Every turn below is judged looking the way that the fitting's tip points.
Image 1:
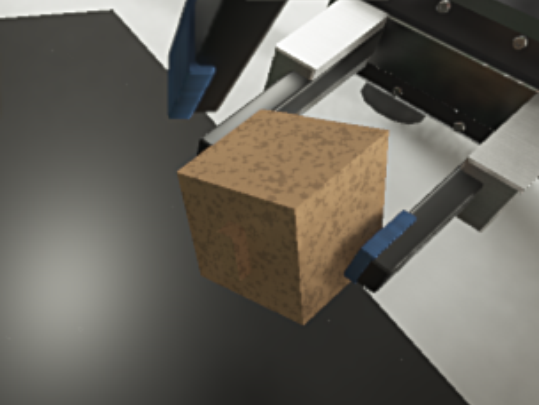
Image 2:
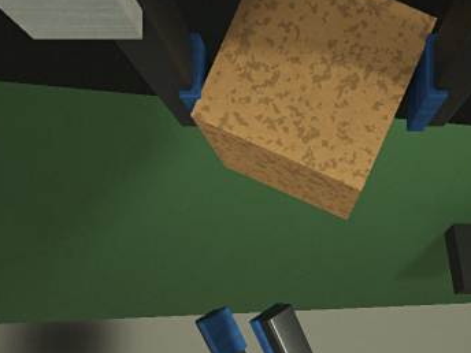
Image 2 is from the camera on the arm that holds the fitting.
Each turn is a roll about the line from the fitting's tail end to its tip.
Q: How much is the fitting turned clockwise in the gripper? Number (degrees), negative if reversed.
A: 24

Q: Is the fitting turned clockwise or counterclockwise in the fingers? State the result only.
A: Clockwise
